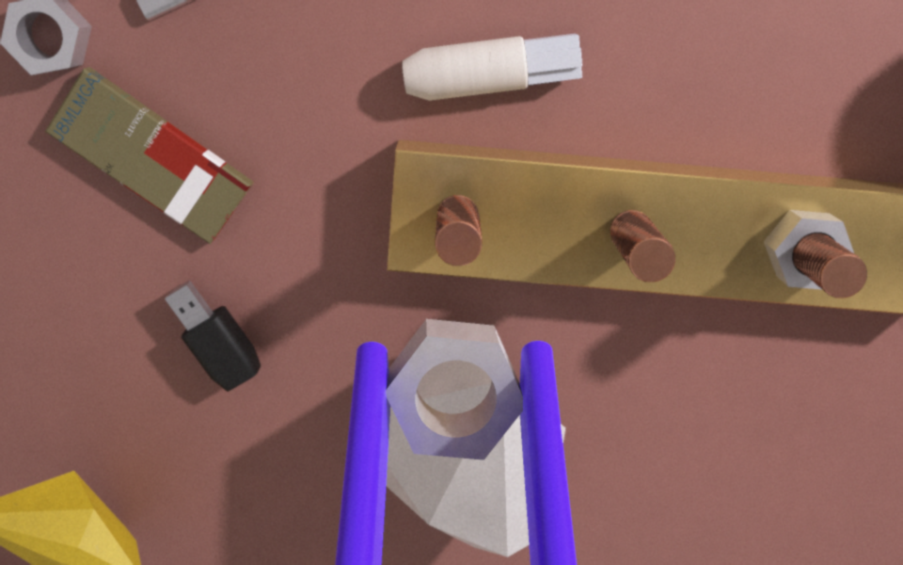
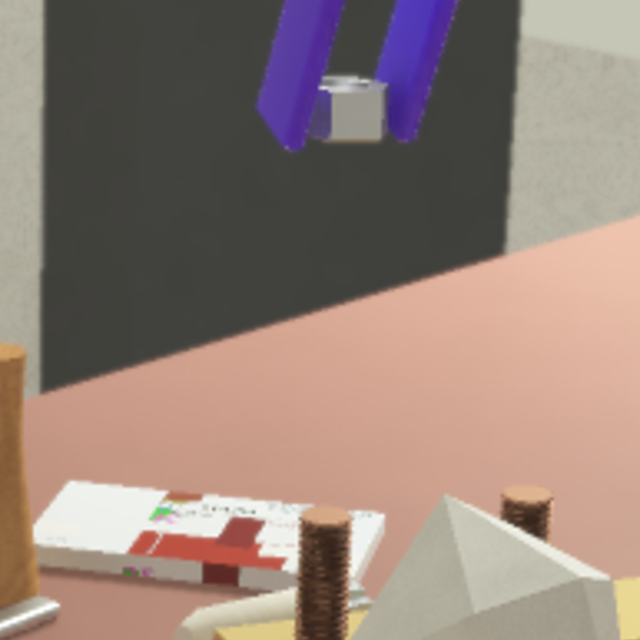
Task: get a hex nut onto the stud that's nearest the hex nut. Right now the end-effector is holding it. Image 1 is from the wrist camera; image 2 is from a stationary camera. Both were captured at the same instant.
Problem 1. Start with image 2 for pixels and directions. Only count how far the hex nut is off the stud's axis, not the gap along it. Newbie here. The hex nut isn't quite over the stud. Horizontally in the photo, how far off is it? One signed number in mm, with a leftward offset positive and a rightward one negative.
+1 mm

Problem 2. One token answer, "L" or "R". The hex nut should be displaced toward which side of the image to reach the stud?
R

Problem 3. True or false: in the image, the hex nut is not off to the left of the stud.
False

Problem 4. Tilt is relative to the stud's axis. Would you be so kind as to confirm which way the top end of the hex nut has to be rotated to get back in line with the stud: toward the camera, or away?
Toward

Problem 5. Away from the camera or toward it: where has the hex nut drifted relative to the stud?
Toward it
